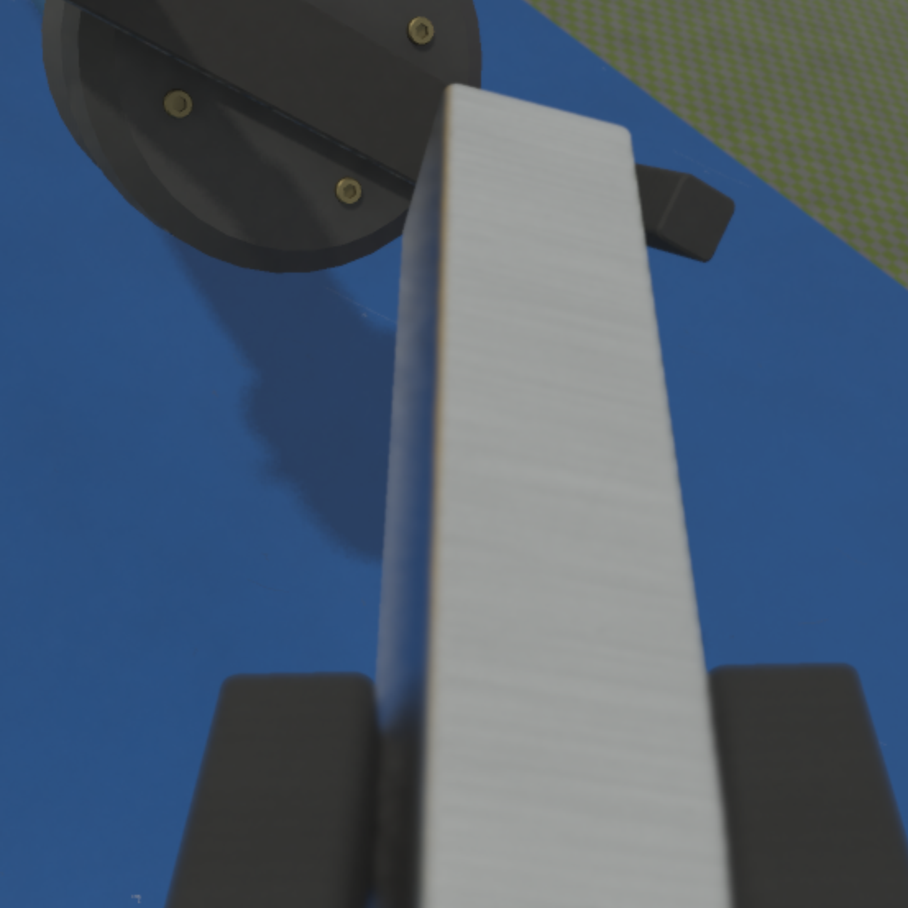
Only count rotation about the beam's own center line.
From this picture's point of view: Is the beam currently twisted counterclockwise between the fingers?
No
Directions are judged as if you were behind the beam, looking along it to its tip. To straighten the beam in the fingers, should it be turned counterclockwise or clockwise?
Counterclockwise
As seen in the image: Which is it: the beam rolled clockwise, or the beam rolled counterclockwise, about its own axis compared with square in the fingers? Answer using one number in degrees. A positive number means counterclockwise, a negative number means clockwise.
-18
